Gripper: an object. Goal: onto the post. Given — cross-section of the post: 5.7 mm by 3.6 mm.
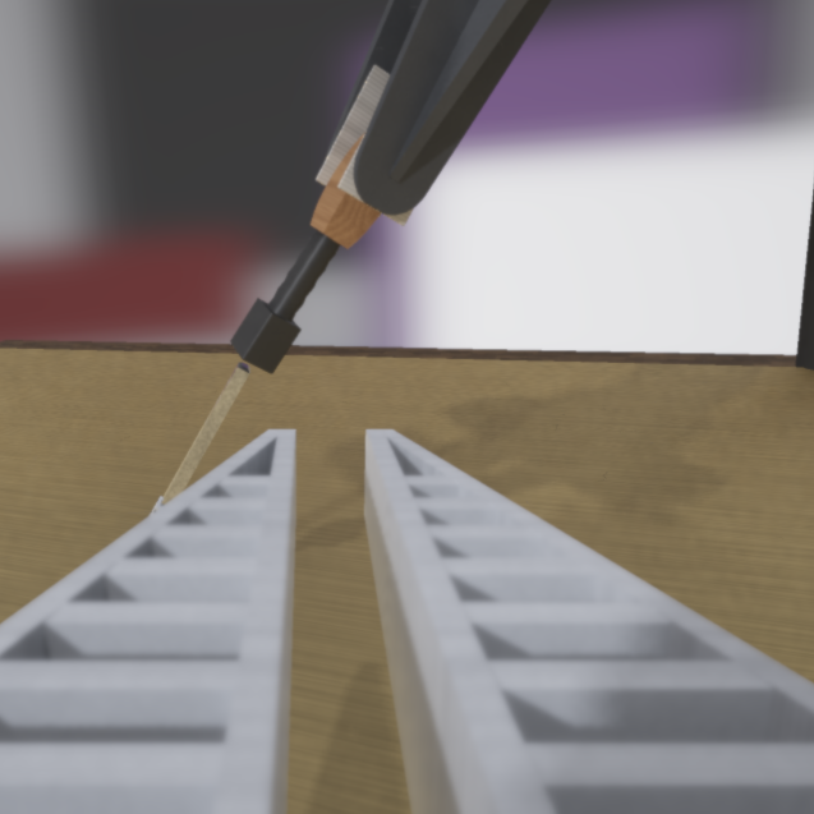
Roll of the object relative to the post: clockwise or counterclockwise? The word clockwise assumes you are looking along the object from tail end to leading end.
Counterclockwise
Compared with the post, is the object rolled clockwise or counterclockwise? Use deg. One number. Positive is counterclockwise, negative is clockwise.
22
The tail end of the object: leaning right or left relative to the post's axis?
Right
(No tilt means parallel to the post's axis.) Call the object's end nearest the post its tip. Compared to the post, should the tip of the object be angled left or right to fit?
Right.
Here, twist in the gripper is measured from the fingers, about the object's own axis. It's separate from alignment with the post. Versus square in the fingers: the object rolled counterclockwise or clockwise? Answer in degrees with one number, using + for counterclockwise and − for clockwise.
0
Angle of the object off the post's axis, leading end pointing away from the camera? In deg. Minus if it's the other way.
0
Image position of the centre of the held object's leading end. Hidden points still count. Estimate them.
(250, 358)
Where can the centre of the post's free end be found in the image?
(245, 365)
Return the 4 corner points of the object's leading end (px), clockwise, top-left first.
(228, 341), (259, 356), (273, 375), (241, 359)
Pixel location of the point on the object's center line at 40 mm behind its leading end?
(333, 229)
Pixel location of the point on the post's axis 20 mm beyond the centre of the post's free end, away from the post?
(282, 300)
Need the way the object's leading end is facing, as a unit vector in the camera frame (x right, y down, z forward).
[-0.54, 0.83, 0.15]
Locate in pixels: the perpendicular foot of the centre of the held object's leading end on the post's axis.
(250, 356)
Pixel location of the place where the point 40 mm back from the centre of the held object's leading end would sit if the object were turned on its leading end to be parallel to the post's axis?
(326, 224)
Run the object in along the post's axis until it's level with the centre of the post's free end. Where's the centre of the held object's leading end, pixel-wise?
(245, 366)
